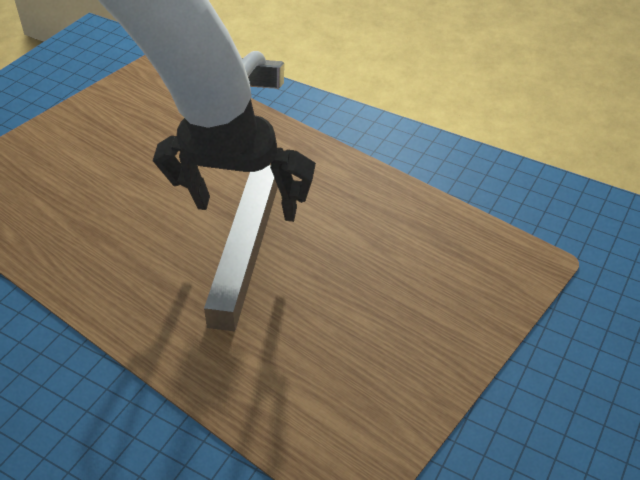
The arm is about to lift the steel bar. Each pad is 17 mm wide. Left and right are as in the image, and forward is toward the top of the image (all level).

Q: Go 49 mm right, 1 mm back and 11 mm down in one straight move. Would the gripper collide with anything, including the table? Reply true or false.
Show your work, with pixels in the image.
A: Path of the gripper's tip: [247, 208] to [295, 216]
Height above the table: 50 mm to 39 mm
Nothing is in the way.
Answer: false
